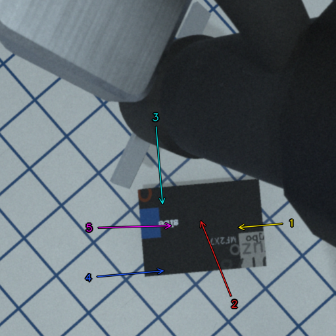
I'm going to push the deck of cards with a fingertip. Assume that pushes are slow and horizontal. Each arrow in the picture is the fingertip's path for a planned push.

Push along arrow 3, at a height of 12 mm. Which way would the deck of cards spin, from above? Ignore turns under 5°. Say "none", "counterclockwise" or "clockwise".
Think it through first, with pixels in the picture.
The push goes from (156, 126) to (162, 203).
In the picture, it goes mostly down.
The center of mass is at (202, 225).
The push's line passes left of the center of mass.
Pushing down, left of the center of mass, turns it counterclockwise.
Answer: counterclockwise
